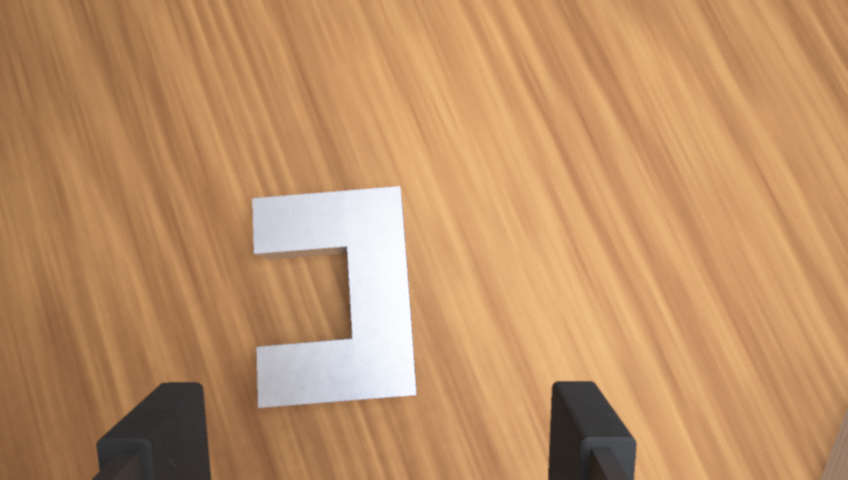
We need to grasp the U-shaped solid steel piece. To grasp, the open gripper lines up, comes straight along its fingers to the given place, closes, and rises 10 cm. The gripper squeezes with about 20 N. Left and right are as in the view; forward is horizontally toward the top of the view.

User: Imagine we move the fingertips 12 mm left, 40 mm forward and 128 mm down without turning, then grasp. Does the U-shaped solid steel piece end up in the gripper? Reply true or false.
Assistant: true
